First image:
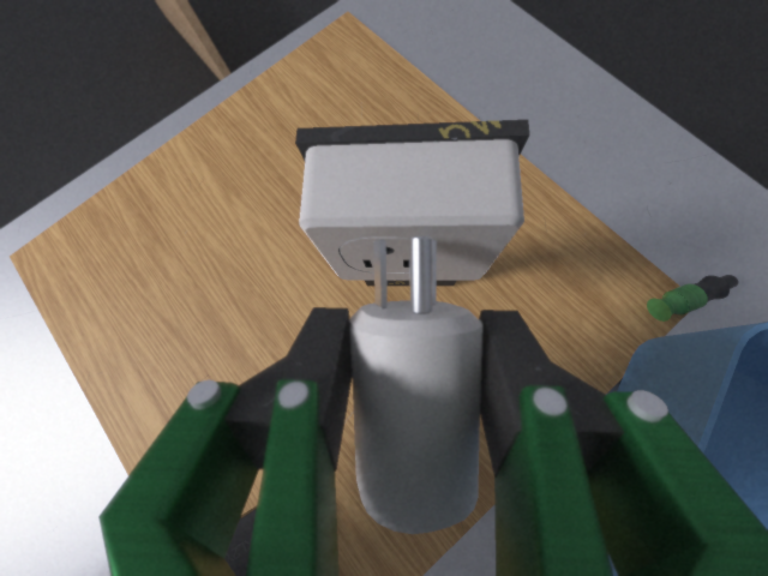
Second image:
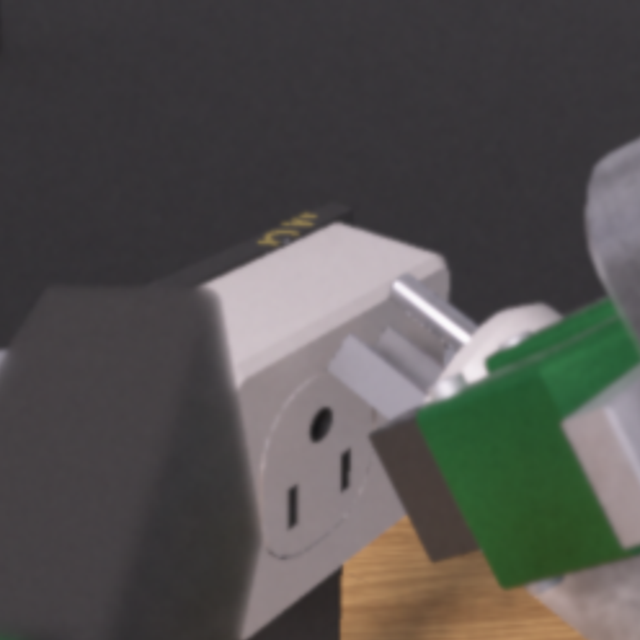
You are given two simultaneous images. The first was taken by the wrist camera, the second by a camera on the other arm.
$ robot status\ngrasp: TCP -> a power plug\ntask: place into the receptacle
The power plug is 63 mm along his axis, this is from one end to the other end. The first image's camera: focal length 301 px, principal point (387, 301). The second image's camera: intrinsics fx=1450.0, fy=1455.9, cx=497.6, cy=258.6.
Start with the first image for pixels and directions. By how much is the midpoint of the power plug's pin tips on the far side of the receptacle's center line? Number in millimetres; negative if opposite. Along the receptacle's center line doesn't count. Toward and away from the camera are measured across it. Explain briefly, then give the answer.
The first image: leading end at (411, 238), receptacle at (386, 258)
The second image: leading end at (376, 316), receptacle at (320, 459)
Let g be the gap along the axis, d the offset away from the first image's camera, and s the offset to the right in the first image
s ≈ 6.6 mm
In the first image it looks -4.6 mm out along the axis: 0.93 g + 0.36 d - 0.01 s = -4.6
In the second image it looks -21.9 mm across the axis (down is positive): 0.82 d - 0.58 s = -21.9
Solving: g = 3.7 mm, d = -22.0 mm
Final answer: -22.0

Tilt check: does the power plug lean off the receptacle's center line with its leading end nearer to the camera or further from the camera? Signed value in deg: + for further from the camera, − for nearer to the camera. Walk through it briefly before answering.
If it were straight, the power plug would be seen about 65° from end-on
It's seen about 87° from end-on
Its rear end leans 87 - 65 = 22° further from the camera, so its leading end points nearer to the camera
Final answer: -22

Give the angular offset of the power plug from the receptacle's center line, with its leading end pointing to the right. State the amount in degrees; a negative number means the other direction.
-2

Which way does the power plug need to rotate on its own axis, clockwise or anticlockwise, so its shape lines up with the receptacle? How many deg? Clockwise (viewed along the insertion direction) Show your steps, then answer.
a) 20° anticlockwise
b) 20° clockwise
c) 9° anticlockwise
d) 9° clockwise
Across its leading end, its midline runs from (381, 238) to (439, 238)
Matched to the receptacle, that would run from (380, 239) to (442, 237)
So it's rolled about 20° clockwise
Final answer: a
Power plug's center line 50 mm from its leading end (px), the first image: (413, 438)
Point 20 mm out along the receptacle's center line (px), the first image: (384, 322)
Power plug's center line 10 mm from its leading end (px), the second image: (428, 357)
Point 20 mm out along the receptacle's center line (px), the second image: (430, 505)
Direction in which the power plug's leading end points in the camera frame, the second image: [-0.77, -0.58, 0.27]
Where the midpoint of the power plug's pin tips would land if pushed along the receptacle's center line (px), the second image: (355, 309)
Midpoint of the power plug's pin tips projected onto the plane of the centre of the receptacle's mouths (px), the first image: (411, 223)

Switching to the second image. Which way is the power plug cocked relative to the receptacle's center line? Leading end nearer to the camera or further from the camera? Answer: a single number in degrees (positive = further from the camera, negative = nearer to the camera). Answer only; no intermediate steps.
-13

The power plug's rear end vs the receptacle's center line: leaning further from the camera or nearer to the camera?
Further
